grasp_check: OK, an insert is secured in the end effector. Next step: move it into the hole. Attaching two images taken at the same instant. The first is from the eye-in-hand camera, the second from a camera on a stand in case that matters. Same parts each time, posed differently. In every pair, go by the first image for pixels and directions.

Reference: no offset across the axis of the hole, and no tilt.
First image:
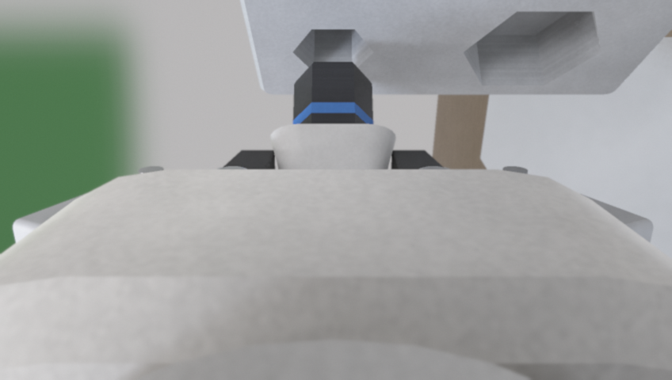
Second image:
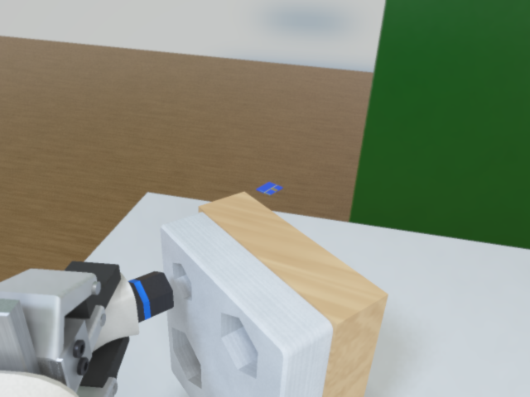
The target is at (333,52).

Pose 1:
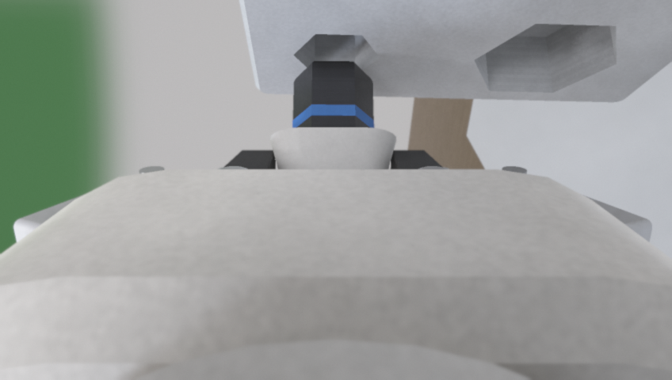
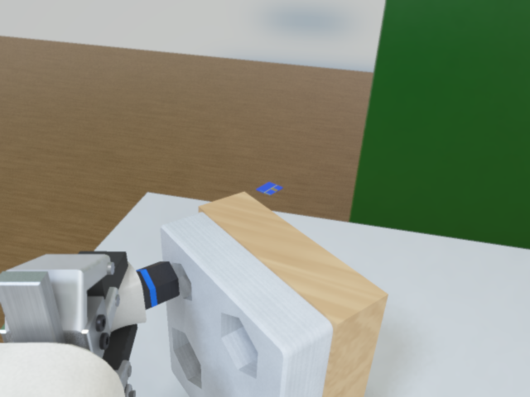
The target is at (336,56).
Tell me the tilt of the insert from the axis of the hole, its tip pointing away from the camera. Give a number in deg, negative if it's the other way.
0
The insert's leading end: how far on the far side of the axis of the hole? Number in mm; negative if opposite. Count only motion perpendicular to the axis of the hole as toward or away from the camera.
4.8

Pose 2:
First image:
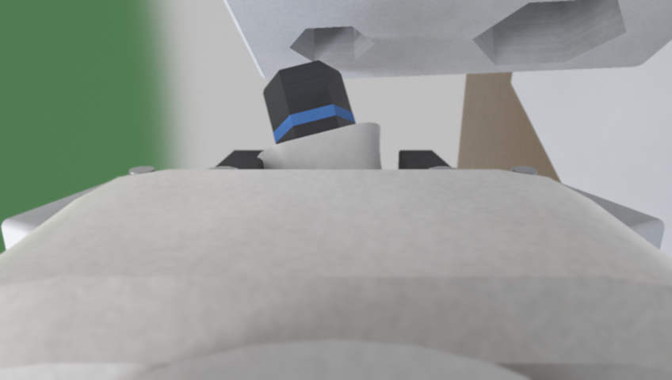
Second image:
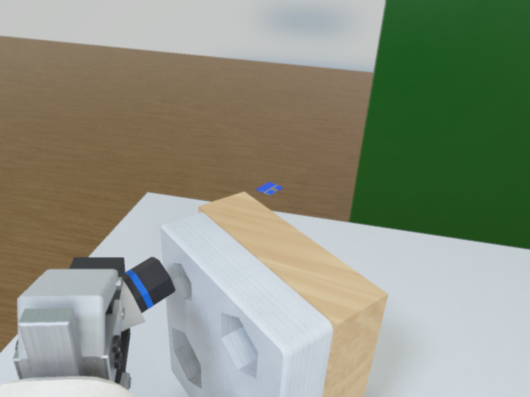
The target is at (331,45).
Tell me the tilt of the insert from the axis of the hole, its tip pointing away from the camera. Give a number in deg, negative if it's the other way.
2
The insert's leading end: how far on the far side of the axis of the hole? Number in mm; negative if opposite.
2.1

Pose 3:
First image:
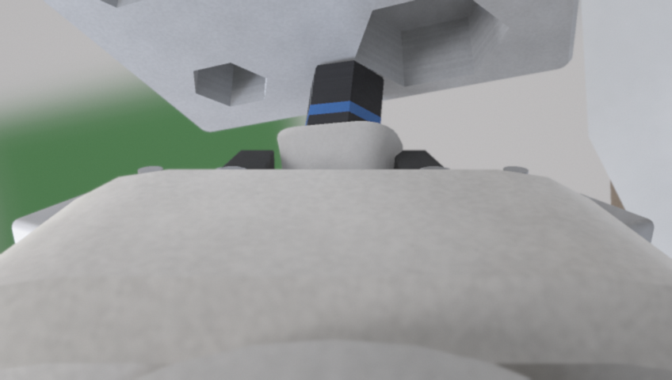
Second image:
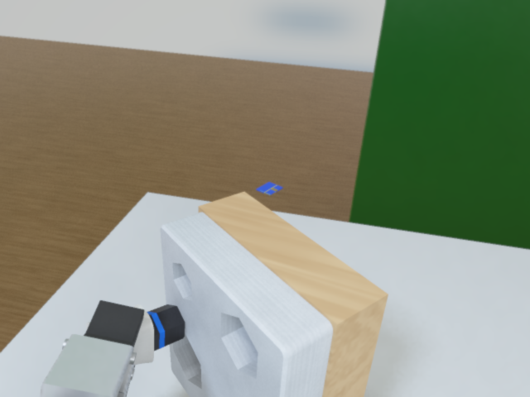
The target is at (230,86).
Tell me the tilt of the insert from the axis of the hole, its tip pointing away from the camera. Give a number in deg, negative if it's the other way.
-1
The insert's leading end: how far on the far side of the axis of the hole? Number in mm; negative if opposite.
-6.9

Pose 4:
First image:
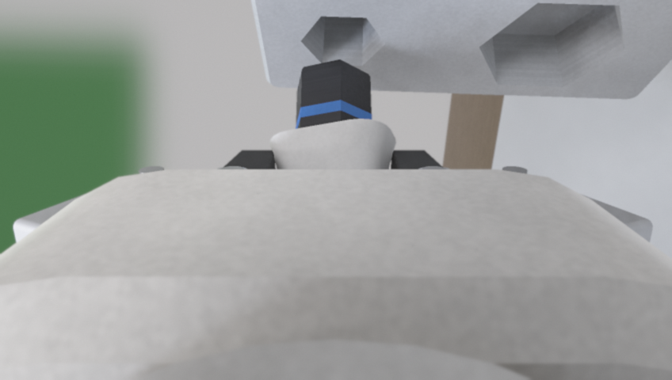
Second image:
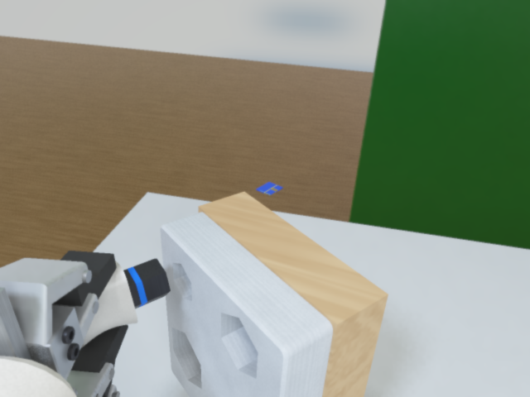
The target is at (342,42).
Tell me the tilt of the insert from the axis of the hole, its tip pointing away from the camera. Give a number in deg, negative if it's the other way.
-2
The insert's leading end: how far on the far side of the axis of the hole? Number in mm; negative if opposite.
5.9
